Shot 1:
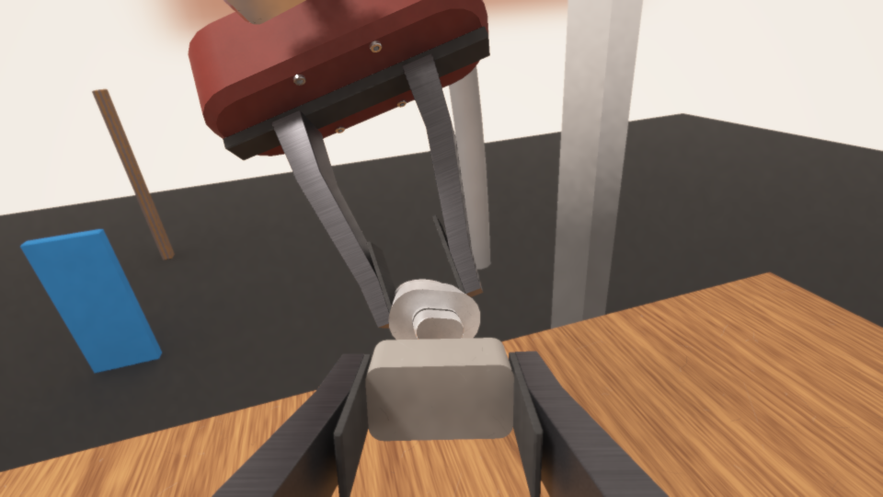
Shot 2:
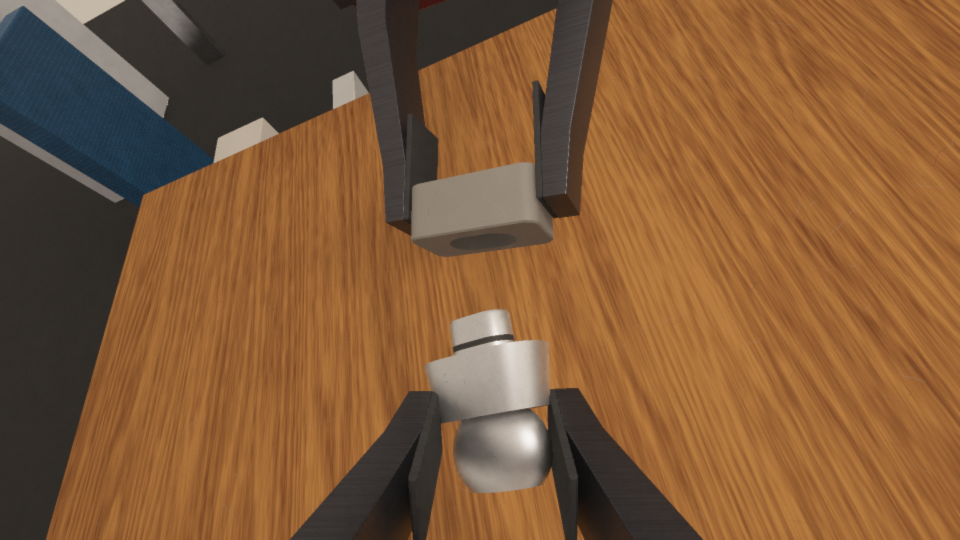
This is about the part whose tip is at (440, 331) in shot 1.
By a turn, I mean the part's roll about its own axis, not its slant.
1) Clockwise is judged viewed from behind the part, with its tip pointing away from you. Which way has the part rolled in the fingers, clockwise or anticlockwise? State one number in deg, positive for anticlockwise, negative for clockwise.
30.3
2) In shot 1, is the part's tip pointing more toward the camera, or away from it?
Toward
